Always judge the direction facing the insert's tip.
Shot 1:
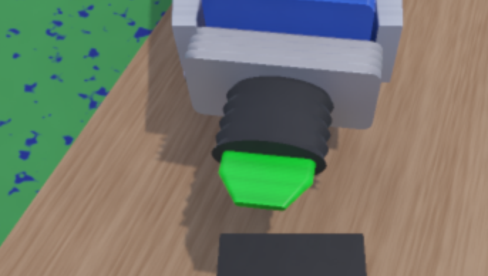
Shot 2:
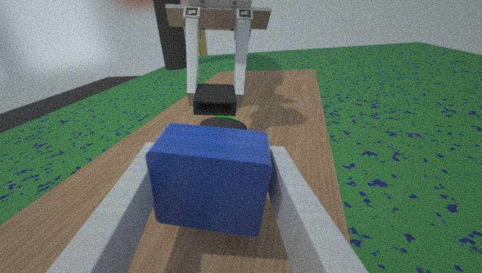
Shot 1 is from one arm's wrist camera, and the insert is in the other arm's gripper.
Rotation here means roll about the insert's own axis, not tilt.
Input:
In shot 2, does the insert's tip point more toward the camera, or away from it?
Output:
Away
